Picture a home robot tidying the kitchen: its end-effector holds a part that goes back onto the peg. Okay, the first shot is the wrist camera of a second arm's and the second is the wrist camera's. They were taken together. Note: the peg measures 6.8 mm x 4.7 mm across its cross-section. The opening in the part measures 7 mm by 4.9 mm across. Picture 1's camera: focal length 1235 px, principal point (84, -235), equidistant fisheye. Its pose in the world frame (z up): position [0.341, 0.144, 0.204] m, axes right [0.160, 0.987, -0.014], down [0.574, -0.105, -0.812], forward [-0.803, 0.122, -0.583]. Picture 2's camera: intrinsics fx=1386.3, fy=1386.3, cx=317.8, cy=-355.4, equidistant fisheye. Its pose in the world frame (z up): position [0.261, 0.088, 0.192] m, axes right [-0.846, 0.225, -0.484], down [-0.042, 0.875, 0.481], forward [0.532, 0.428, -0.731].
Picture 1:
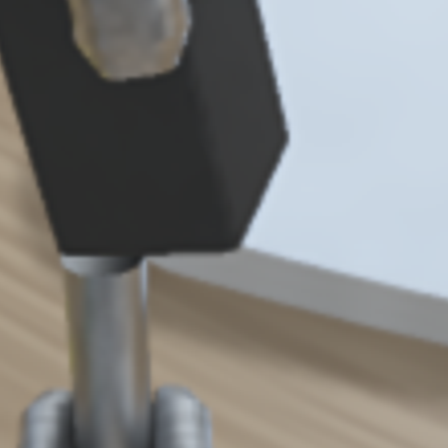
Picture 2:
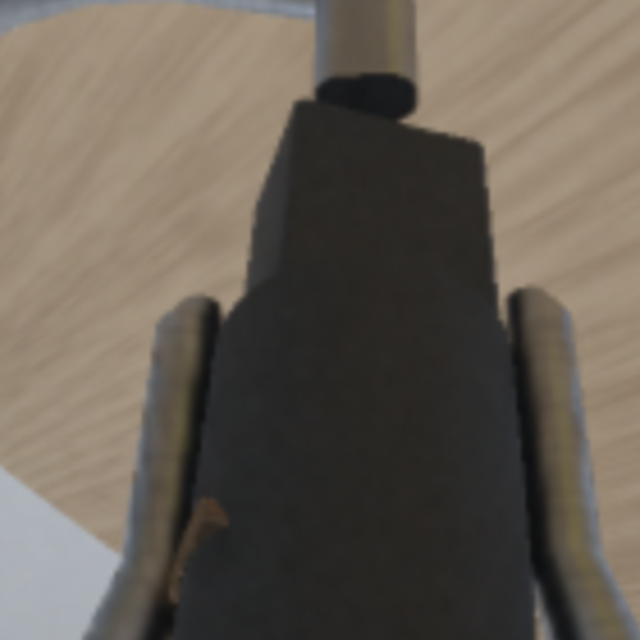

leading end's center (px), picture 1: (180, 198)
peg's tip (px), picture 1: (103, 245)
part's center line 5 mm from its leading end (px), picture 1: (159, 121)
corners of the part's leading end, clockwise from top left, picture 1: (131, 150), (293, 137), (240, 256), (54, 260)
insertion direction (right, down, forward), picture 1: [0.06, 0.99, 0.13]
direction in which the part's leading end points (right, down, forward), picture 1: [0.25, 0.96, 0.13]
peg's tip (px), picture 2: (365, 99)
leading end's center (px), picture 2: (367, 178)
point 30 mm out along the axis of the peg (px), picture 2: (366, 522)
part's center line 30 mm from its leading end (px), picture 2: (358, 553)
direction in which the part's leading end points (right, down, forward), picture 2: [0.04, -0.29, 0.96]
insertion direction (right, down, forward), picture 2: [0.02, -0.47, 0.88]
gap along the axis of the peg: 3 mm
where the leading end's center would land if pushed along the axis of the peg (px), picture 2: (367, 144)
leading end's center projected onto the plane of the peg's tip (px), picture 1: (181, 243)
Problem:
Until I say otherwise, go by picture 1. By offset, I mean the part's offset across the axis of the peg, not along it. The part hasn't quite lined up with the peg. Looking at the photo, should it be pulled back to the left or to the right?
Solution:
It should be pulled back to the left.
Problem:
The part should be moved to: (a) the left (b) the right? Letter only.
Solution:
a
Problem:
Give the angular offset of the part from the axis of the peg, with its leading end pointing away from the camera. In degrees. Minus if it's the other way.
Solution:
0
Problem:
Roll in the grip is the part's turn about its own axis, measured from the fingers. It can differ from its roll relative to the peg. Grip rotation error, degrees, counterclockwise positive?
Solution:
-20°
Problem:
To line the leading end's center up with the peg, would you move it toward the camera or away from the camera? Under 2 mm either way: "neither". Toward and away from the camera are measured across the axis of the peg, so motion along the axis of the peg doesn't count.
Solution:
neither
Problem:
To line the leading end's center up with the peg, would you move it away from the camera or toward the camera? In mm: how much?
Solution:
0 mm
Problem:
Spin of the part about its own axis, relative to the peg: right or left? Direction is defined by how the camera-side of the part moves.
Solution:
left
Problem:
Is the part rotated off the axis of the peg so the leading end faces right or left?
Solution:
right
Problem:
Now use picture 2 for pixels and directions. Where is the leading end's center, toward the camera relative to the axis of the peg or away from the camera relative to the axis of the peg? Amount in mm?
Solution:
away, 4 mm
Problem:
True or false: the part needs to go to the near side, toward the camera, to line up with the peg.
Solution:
True
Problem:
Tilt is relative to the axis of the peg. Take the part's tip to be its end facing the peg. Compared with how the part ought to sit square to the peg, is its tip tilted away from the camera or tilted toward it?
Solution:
Away from the camera
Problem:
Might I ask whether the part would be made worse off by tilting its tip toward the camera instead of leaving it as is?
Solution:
No
